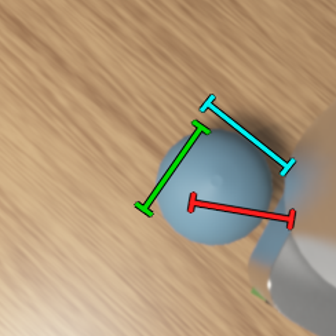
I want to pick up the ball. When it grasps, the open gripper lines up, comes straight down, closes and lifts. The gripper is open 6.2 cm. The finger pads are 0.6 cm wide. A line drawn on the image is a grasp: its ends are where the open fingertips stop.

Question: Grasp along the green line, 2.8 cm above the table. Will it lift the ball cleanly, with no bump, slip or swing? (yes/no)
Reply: no
